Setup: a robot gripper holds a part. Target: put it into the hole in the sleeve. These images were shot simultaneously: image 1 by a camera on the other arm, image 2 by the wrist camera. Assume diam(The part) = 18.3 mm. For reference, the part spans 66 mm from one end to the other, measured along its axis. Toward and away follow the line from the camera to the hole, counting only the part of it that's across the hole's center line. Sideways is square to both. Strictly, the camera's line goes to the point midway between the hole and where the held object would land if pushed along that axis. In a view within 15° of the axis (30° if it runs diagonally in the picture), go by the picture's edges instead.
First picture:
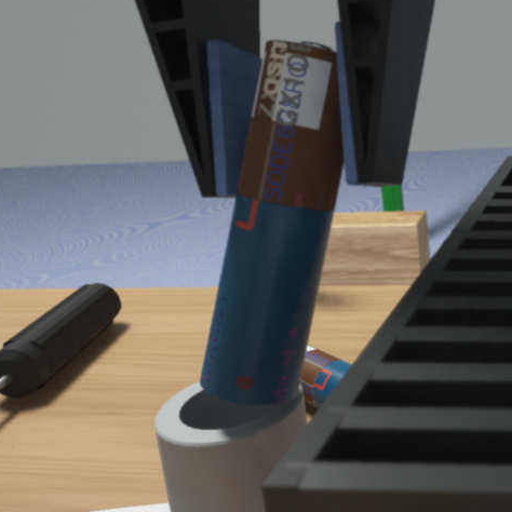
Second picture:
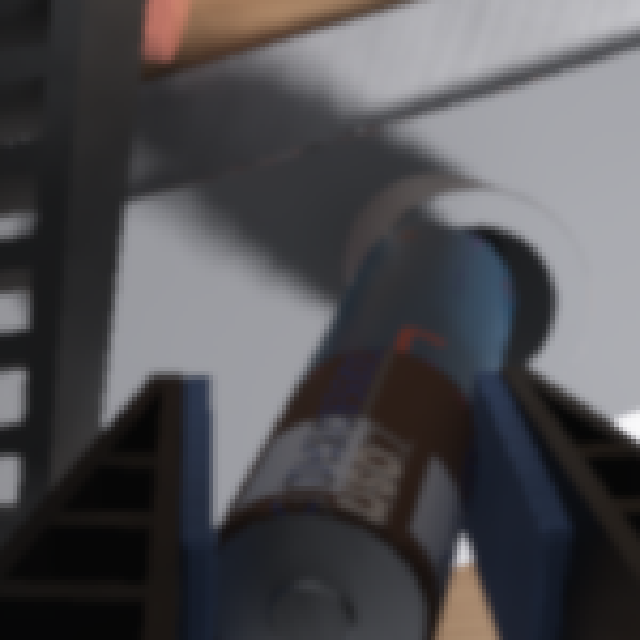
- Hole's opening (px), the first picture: (230, 402)
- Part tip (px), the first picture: (249, 387)
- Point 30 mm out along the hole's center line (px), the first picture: (208, 256)
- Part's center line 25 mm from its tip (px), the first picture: (274, 259)
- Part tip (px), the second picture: (433, 298)
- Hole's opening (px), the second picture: (476, 305)
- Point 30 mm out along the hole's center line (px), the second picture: (515, 344)
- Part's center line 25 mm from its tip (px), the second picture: (399, 389)
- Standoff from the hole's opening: 4.3 mm
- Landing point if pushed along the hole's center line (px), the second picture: (430, 293)
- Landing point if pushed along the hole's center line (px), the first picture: (252, 407)
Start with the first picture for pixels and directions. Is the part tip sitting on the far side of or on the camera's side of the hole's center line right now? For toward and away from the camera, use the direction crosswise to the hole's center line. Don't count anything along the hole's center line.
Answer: Camera's side
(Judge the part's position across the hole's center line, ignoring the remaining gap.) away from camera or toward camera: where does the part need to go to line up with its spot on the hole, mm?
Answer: away from camera, 4.2 mm
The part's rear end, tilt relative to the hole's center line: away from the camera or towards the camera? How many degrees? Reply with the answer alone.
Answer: 5.2° away
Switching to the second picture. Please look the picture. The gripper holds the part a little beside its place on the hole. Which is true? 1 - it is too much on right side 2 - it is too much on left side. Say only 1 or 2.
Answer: 2
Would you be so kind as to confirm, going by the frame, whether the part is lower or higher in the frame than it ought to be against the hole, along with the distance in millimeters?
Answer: Higher, 1.5 mm
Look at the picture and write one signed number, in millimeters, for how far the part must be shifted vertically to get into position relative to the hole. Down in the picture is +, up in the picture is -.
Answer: +1.5 mm
